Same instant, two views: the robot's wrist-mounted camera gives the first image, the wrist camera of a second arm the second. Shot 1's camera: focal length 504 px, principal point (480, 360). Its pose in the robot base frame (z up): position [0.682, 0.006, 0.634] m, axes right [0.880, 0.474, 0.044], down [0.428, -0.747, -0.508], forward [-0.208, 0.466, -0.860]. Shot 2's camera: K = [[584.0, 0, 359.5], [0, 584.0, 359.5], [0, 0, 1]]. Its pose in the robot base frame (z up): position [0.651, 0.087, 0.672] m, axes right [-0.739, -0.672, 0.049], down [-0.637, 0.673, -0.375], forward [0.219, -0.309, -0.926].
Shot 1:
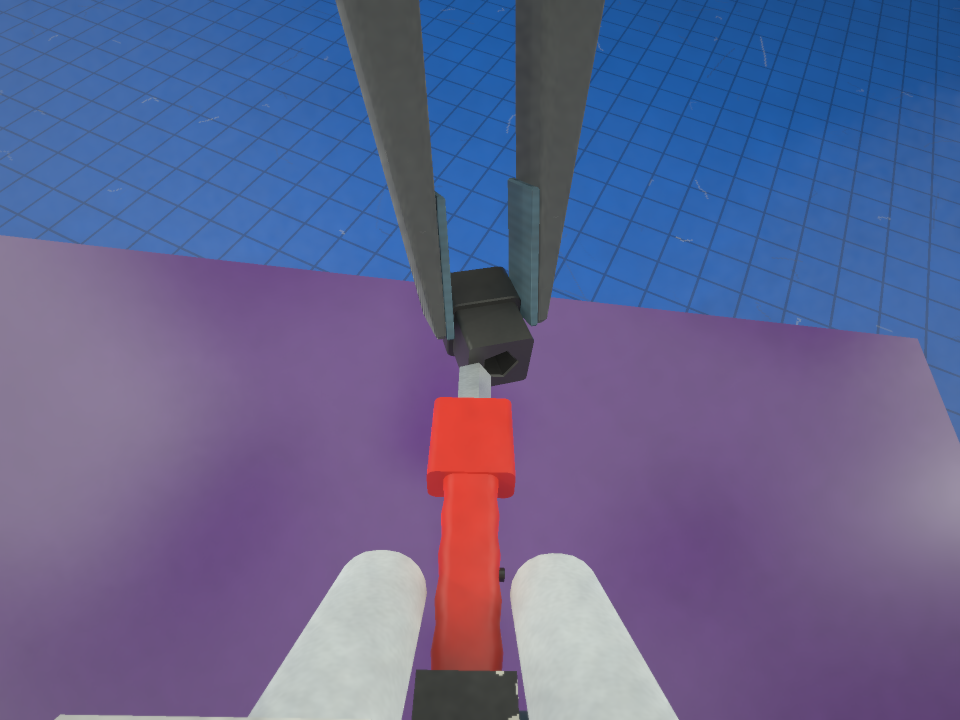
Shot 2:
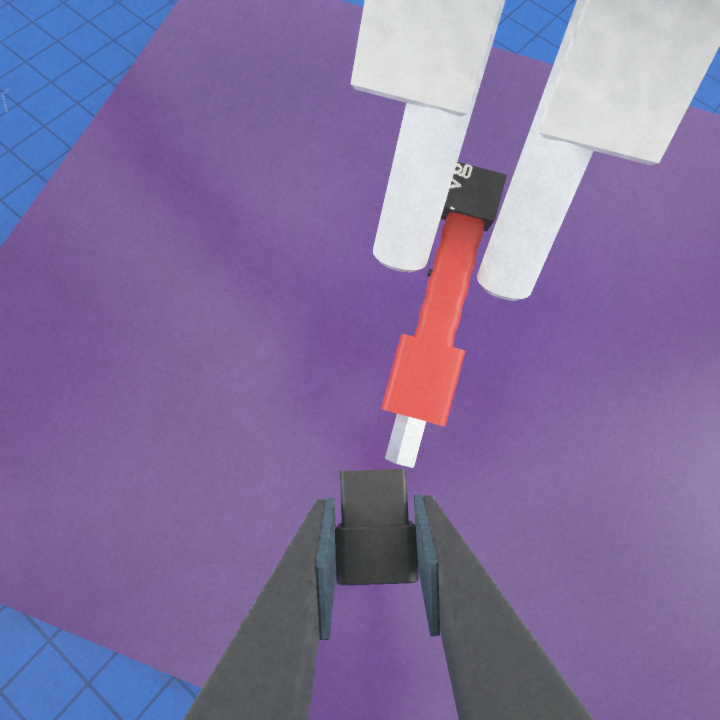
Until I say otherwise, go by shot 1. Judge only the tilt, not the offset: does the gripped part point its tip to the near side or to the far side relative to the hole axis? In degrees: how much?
14° to the far side
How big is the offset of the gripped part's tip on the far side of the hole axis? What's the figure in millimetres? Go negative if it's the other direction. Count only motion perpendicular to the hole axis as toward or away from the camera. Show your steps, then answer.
Shot 1: tip at (473, 374), hole at (499, 365)
Shot 2: tip at (400, 463), hole at (372, 470)
Let g be the gap along the axis, d the offset away from shot 1's camera, and s the offset to the right in shot 1
s ≈ -6.1 mm
In shot 1 it looks -0.4 mm out along the axis: 0.8 g + 0.6 d + 0.02 s = -0.4
In shot 2 it looks 1.3 mm out along the axis: 1.0 g - 0.01 d = 1.3
Solving: g = 1.3 mm, d = -2.2 mm
Final answer: -2.2
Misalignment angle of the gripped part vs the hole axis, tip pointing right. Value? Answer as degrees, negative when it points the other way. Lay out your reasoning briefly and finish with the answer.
Tip at (473, 374)
50 mm back along its center line: (468, 605)
If it were straight, that would be at (562, 610)
The difference has a component of 79.9 px left
At about 6.64 px/mm, that's 79.9 / 6.64 = 12.0 mm
Its rear end leans asin(12.0 / 50) = 14° that way, so its tip points right
Final answer: 14
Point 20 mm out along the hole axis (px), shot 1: (530, 438)
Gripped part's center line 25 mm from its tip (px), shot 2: (427, 360)
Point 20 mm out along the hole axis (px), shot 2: (369, 386)
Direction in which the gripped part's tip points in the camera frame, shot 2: [-0.26, 0.96, -0.04]
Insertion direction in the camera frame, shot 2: [0.04, 0.98, -0.20]
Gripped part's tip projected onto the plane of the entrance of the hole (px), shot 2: (400, 469)
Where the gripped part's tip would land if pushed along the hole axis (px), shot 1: (471, 369)
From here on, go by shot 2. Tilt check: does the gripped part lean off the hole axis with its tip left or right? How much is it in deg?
18° left
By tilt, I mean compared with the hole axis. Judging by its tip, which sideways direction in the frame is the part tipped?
Left
